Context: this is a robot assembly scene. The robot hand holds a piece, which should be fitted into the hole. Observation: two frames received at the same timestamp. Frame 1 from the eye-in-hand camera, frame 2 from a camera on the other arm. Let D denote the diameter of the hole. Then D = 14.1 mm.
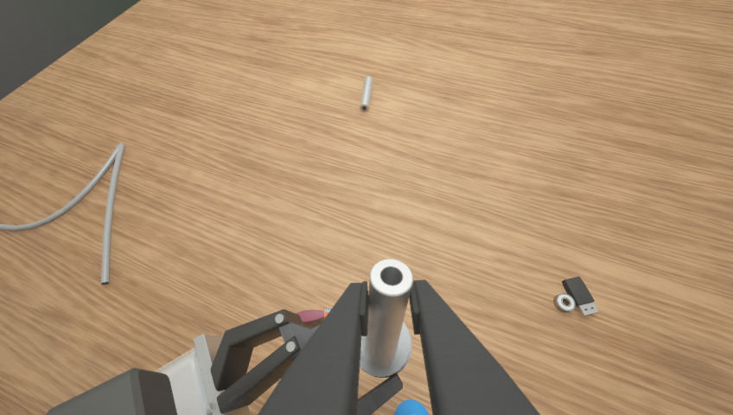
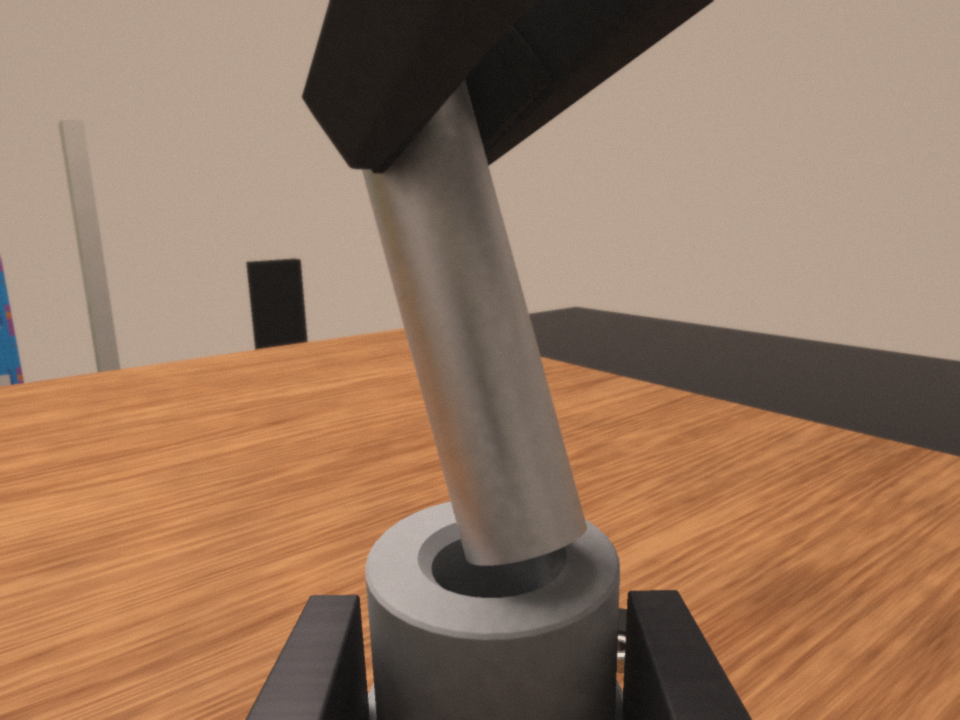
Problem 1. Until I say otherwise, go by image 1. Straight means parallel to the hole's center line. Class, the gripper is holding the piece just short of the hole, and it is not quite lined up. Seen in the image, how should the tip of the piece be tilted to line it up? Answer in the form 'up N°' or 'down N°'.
up 20.3°
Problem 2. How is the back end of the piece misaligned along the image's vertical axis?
Tilted up
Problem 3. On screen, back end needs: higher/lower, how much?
Lower, 20.3°
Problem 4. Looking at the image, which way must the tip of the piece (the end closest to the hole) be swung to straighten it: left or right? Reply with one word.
right
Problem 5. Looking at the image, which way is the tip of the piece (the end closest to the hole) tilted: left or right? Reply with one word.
left
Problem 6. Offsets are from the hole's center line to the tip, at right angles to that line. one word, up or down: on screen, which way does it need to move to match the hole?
up
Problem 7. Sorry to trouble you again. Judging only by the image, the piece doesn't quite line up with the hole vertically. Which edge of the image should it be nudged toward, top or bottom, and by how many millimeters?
Top, 4.4 mm
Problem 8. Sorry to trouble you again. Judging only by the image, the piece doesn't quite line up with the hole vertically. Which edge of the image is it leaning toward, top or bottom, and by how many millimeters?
Bottom, 4.4 mm
